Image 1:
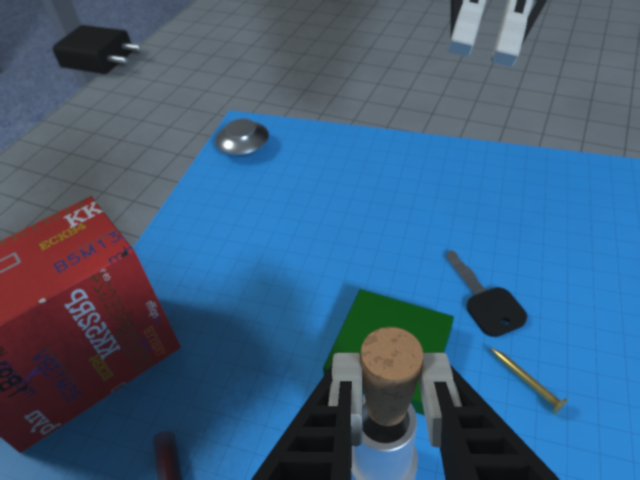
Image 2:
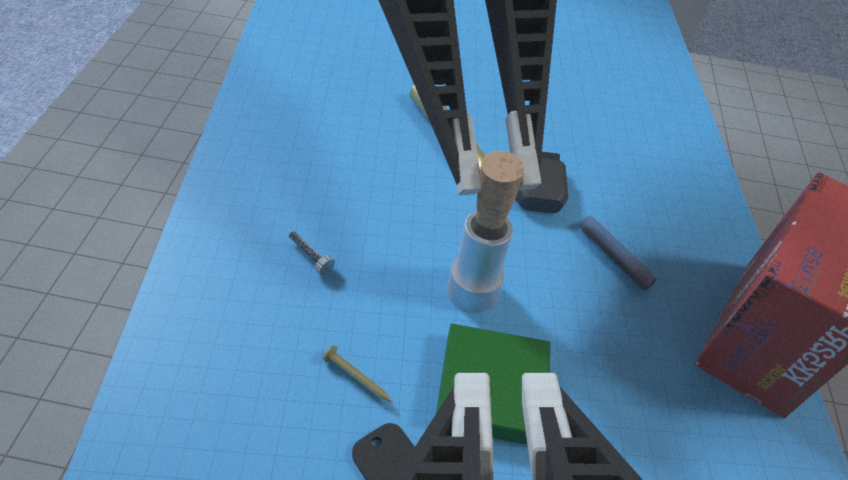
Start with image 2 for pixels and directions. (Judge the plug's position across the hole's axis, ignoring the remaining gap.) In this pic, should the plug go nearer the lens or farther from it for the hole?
Farther
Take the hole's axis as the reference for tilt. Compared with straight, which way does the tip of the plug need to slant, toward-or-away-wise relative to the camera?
Toward the camera
